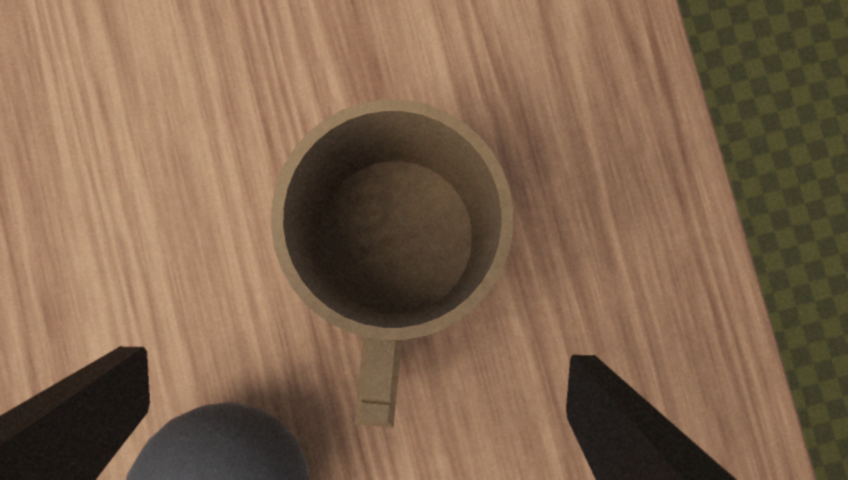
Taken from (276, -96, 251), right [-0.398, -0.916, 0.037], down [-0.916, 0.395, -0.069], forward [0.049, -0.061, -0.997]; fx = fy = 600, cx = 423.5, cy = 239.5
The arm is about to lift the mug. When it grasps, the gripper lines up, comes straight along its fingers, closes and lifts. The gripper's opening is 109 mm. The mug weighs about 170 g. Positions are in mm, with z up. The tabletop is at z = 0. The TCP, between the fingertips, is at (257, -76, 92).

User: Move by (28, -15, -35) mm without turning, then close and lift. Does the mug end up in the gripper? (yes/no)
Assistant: yes

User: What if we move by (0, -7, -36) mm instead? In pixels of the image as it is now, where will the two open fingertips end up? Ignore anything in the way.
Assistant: (217, 350) and (557, 356)

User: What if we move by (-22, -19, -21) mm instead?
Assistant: (269, 408) and (637, 414)

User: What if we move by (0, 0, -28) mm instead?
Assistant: (187, 362) and (542, 368)

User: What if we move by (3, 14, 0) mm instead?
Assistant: (93, 388) and (515, 395)

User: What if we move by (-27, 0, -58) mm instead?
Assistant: (247, 421) and (553, 426)

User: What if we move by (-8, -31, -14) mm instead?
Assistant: (282, 351) and (660, 358)

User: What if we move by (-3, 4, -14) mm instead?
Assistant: (163, 385) and (547, 391)

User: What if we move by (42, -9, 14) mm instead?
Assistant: (92, 208) and (547, 220)
